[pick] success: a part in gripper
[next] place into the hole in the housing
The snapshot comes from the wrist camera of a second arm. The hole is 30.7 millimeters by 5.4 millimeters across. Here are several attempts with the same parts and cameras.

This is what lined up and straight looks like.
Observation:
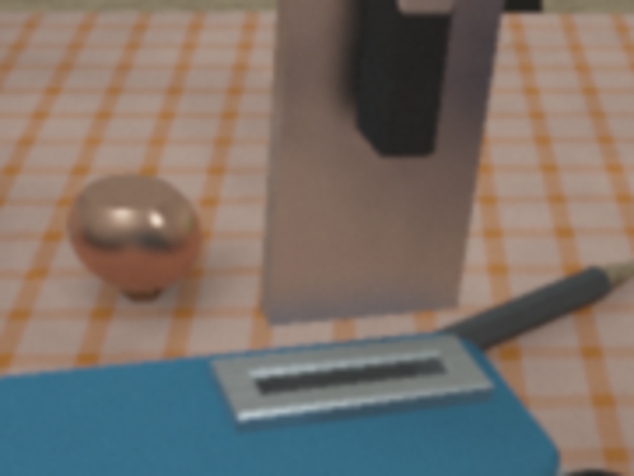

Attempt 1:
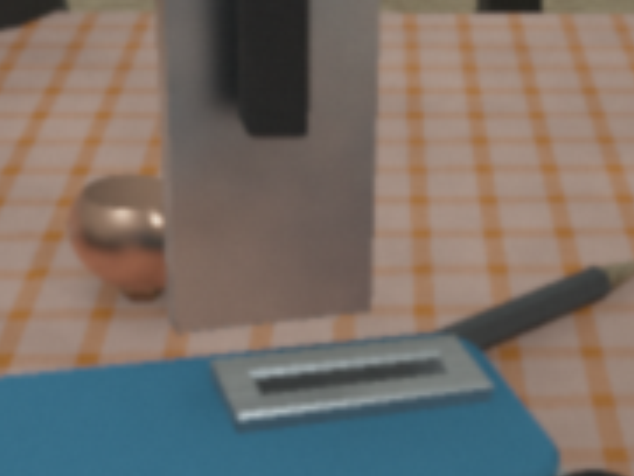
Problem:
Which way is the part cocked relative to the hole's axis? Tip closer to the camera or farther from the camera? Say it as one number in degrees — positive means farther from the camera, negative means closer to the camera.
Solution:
-8.9
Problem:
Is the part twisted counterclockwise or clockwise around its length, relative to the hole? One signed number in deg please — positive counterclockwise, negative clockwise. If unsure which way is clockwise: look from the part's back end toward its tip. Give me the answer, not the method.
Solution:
1.5
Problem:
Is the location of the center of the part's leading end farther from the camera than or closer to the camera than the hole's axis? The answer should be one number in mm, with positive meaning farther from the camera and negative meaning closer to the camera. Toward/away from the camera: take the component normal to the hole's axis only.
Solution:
-1.5
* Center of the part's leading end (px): (272, 317)
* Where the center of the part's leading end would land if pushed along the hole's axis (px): (269, 369)

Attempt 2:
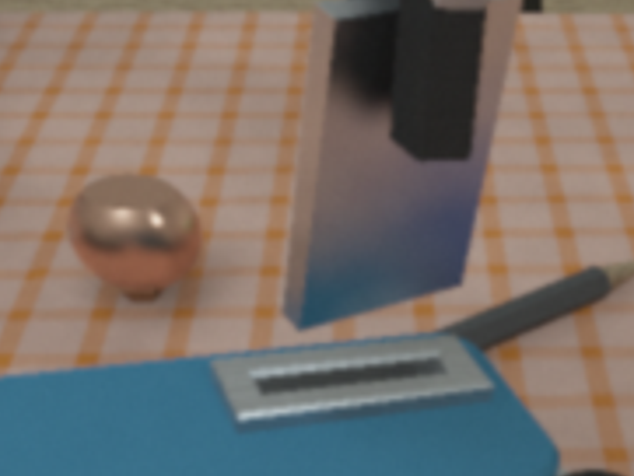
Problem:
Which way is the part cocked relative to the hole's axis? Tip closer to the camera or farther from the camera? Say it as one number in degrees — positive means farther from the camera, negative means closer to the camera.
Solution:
6.4
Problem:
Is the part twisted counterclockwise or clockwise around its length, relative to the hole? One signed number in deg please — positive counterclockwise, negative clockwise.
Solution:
14.0
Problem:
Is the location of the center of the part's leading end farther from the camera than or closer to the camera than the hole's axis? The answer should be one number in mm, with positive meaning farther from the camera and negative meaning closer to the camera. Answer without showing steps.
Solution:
3.2
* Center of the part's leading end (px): (375, 300)
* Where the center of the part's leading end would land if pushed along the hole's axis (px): (368, 362)

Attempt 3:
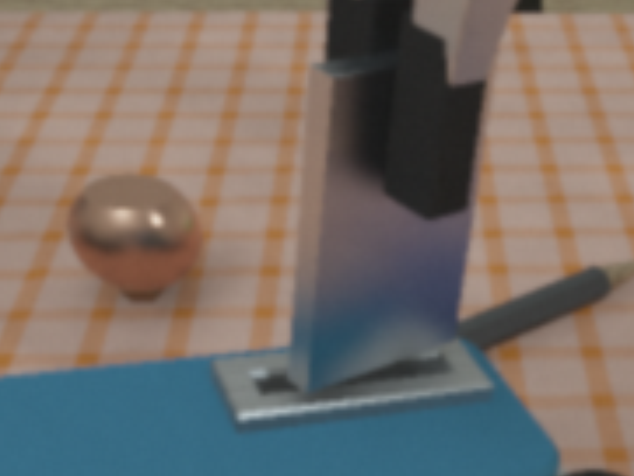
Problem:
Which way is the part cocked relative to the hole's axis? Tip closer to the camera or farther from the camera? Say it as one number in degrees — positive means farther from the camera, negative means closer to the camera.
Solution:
0.0
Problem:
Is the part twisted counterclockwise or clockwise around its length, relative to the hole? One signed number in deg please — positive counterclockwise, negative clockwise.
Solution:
19.4
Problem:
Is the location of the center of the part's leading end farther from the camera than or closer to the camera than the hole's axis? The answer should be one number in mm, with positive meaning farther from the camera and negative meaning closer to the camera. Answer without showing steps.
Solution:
1.5
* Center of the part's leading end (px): (374, 359)
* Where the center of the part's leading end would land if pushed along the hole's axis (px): (373, 369)

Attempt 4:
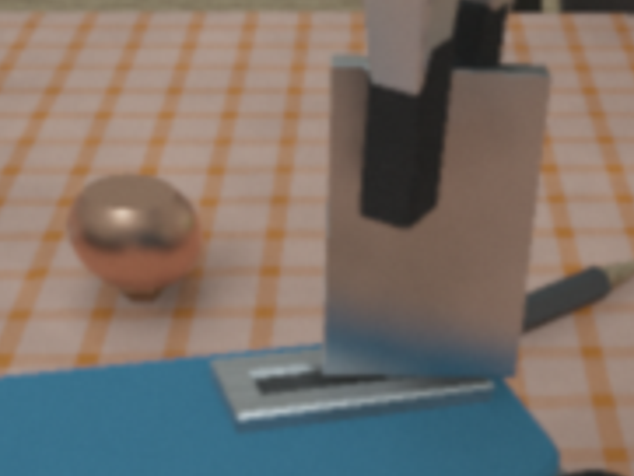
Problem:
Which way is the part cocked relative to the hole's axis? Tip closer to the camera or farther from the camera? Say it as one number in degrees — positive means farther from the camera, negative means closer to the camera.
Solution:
-1.0
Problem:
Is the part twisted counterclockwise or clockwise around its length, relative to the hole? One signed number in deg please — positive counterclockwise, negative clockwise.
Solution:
-17.4
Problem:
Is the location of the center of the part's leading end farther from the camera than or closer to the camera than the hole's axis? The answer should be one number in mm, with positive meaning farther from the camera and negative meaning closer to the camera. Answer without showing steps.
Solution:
1.7
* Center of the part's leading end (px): (419, 369)
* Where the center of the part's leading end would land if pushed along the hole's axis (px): (418, 374)

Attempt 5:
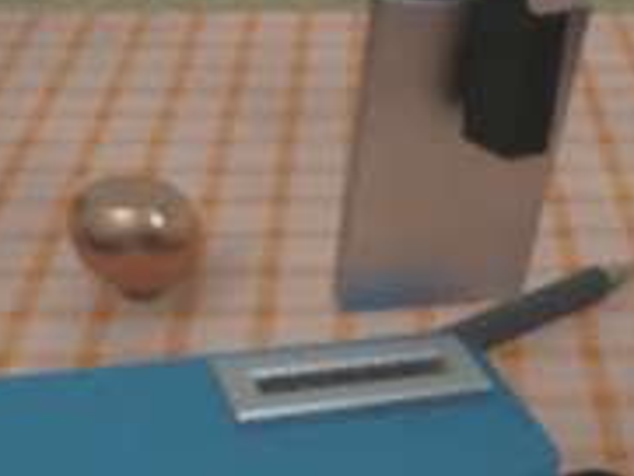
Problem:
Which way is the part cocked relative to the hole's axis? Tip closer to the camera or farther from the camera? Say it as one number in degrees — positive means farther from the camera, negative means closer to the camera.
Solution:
4.7
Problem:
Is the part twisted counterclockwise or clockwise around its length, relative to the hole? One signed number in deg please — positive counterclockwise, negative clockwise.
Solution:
-1.2
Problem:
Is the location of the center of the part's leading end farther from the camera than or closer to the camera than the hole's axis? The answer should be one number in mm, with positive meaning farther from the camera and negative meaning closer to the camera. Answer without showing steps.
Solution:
4.9
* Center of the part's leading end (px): (427, 299)
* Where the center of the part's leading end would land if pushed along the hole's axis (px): (418, 363)

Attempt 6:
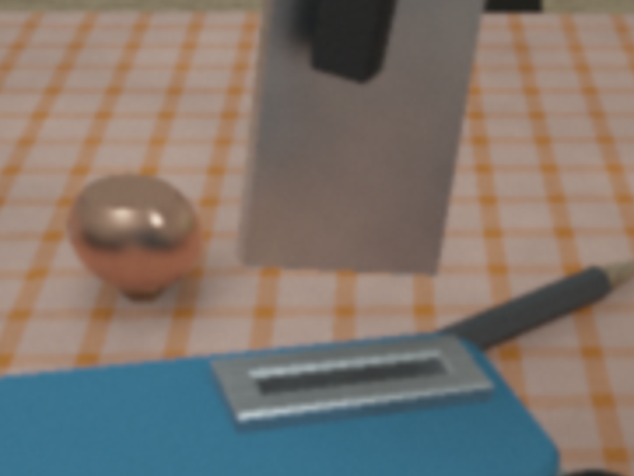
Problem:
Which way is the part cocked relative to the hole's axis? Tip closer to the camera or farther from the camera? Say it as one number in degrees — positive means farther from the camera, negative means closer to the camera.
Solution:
-10.5
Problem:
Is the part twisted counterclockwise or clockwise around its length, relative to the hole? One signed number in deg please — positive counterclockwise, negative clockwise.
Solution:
-3.4
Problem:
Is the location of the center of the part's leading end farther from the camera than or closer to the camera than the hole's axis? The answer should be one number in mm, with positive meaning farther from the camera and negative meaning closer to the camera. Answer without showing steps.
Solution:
1.5
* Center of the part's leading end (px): (338, 266)
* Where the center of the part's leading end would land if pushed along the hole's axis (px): (329, 364)

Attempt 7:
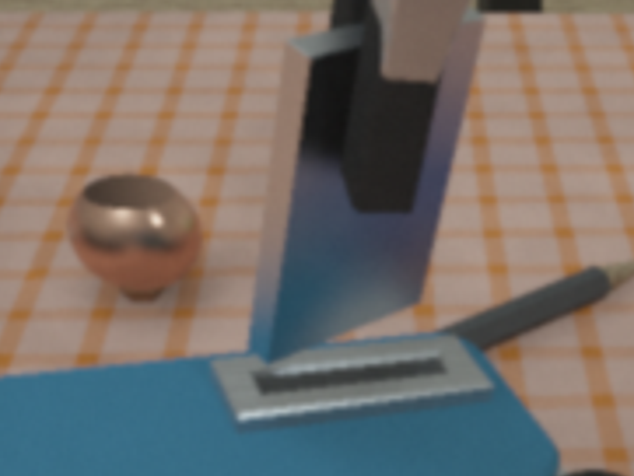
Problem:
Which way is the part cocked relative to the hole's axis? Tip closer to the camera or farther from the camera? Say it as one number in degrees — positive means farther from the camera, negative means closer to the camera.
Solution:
8.0
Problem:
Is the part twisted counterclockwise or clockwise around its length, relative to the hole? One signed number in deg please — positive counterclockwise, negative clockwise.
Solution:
21.4
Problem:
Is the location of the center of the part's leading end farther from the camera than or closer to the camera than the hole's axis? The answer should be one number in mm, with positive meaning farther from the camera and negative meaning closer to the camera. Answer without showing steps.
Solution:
-1.4
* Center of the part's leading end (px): (337, 325)
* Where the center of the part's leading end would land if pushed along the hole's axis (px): (332, 374)
